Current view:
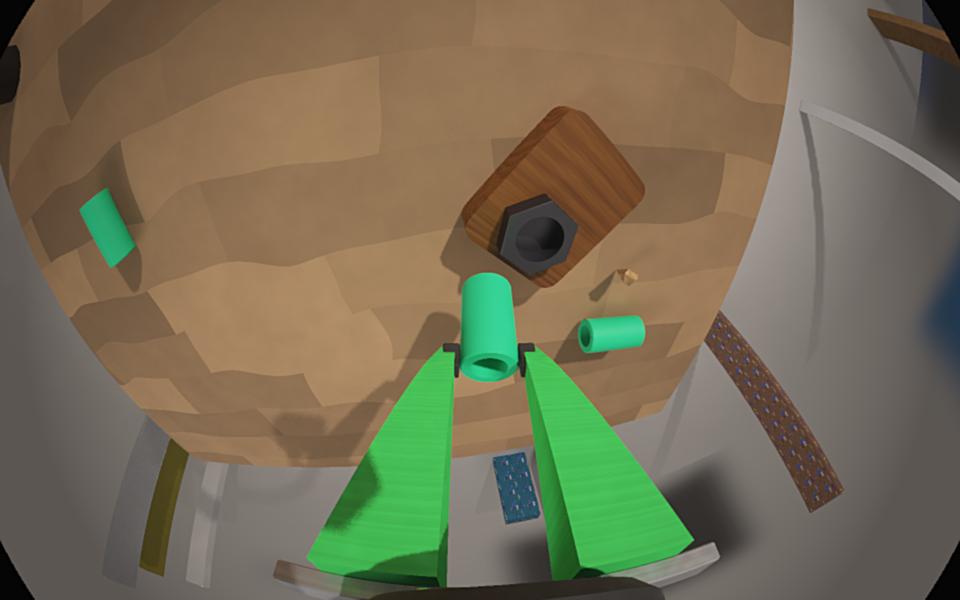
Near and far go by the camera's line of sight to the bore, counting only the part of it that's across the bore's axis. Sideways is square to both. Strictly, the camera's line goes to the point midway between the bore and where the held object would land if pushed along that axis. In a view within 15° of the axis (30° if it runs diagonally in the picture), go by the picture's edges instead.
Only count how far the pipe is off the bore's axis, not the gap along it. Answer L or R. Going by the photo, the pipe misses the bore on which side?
L

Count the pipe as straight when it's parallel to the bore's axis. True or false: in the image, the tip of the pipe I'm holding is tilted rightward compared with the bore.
True

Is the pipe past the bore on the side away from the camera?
Yes

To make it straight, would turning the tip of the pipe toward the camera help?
No

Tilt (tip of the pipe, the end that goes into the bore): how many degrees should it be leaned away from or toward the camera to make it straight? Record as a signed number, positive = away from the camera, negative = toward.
4°

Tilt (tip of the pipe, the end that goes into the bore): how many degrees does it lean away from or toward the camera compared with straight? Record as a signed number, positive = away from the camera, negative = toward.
-4°
